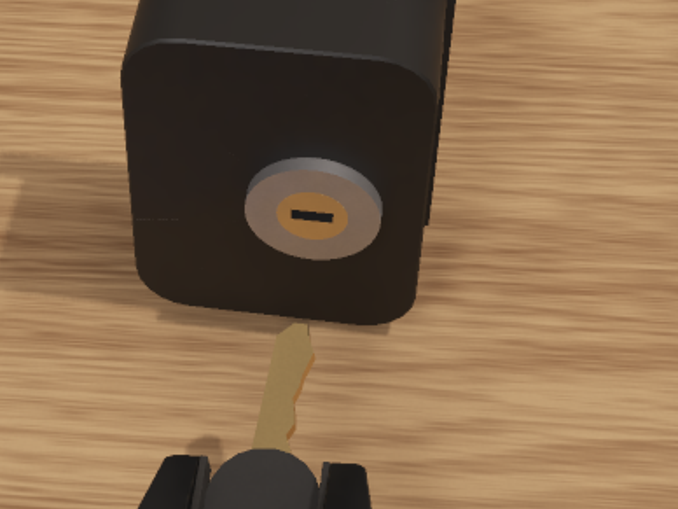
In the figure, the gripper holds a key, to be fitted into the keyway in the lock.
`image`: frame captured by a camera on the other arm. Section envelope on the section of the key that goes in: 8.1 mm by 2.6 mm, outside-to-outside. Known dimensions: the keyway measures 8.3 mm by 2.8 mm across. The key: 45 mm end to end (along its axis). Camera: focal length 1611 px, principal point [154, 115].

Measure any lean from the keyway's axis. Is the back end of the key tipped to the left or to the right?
left
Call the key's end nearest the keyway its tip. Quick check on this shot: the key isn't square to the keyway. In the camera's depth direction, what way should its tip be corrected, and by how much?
Away from the camera, 12°
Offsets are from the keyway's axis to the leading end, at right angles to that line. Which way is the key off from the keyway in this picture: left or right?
right
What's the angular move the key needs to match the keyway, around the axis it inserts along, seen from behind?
8 degrees clockwise
